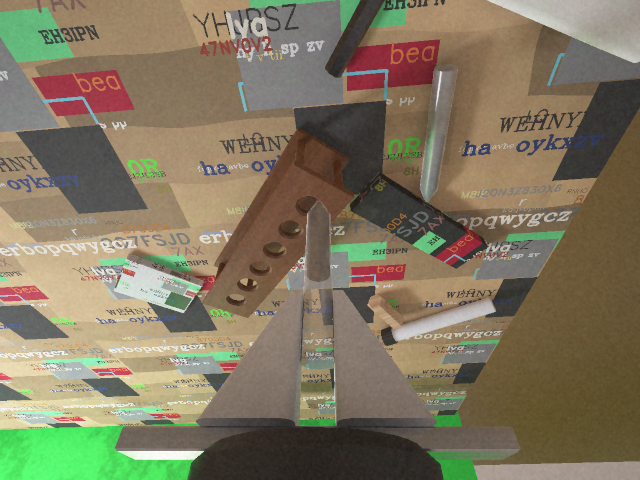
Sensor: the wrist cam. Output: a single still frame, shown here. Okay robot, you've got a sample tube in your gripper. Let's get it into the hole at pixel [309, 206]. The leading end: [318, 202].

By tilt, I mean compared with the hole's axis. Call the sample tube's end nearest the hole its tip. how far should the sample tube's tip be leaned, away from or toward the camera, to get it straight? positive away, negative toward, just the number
+2°
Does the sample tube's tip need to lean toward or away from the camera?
It needs to lean away from the camera.
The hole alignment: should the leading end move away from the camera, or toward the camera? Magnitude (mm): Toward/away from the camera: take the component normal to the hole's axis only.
away, 8.9 mm
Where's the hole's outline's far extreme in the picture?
[308, 215]
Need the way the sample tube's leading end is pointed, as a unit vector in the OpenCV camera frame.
[0.00, -0.72, 0.69]
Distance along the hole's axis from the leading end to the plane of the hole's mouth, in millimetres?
8.0 mm
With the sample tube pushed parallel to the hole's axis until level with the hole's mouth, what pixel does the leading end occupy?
[318, 193]
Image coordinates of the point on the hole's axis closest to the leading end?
[308, 215]
